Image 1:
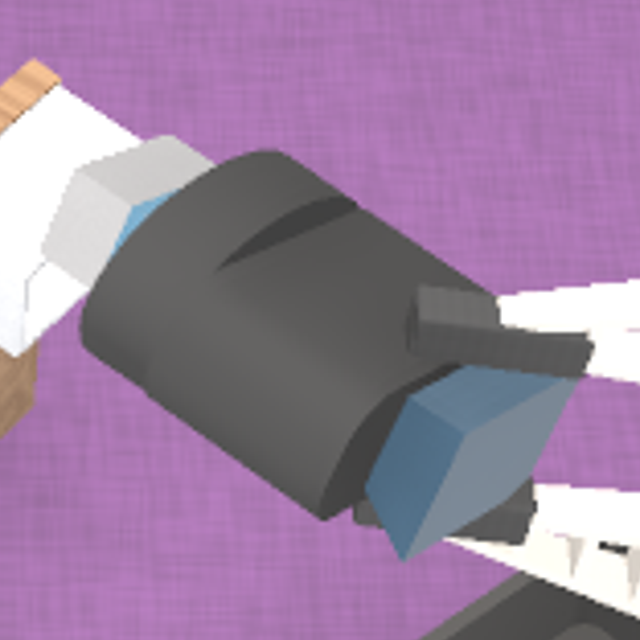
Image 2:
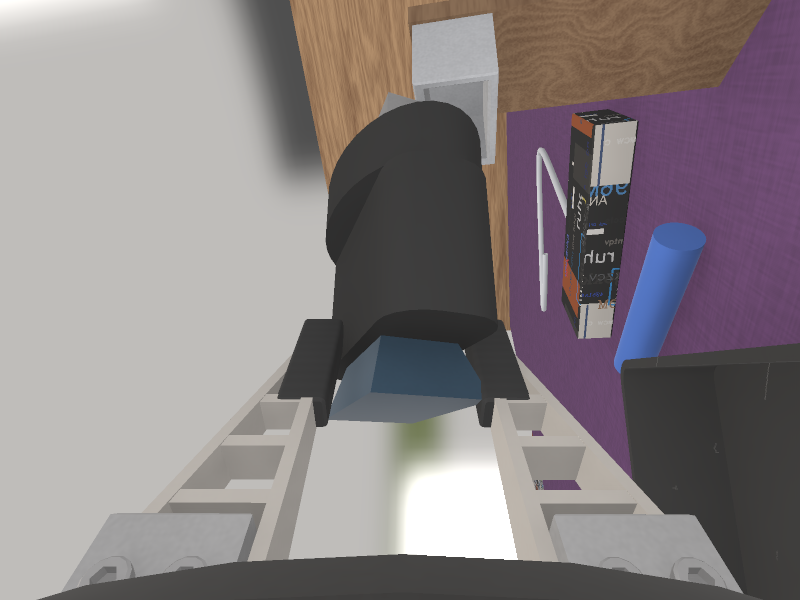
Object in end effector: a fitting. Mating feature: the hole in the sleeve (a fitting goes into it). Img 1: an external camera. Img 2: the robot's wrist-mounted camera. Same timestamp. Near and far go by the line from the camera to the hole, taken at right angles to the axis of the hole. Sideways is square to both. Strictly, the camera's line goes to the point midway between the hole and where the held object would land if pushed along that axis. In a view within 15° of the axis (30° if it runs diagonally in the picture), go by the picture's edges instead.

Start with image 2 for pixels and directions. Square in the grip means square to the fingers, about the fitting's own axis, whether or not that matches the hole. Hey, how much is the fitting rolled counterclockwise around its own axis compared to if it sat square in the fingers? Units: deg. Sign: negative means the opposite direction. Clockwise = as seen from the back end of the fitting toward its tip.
-20
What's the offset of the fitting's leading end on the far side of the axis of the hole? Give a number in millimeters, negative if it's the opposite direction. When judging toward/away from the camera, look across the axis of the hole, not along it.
0.8
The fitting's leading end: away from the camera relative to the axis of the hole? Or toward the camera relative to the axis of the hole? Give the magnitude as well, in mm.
0.8 mm away
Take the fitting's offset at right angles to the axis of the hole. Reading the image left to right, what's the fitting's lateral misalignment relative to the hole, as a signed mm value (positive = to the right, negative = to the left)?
-15.7 mm
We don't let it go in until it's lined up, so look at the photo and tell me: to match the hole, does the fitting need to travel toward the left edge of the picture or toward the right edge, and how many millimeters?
Toward the right edge, 15.7 mm
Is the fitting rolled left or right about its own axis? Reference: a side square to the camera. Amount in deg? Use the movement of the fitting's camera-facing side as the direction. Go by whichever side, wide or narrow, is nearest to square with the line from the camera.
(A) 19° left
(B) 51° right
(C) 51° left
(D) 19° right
D
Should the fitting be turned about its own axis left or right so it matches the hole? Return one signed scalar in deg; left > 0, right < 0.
29
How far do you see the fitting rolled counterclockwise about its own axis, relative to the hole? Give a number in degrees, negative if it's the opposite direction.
-29
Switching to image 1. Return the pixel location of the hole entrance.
(88, 256)
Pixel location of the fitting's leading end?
(102, 190)
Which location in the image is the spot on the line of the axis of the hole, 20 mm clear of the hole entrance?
(192, 328)
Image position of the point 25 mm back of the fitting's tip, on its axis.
(234, 282)
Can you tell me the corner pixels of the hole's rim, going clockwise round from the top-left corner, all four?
(33, 278), (148, 172), (141, 234), (28, 340)
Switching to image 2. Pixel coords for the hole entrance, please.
(458, 129)
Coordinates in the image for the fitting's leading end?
(399, 136)
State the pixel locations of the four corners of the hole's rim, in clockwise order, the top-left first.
(423, 91), (488, 82), (487, 160), (434, 165)
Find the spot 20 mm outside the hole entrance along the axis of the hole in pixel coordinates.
(461, 192)
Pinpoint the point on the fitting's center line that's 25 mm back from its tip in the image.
(398, 216)
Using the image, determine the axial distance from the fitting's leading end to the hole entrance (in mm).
0.7
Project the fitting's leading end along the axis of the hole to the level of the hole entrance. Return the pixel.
(399, 134)
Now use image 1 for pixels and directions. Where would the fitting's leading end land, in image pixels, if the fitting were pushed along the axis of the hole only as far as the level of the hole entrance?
(98, 187)
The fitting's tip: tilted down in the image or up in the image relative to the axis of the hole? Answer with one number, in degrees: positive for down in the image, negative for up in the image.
0
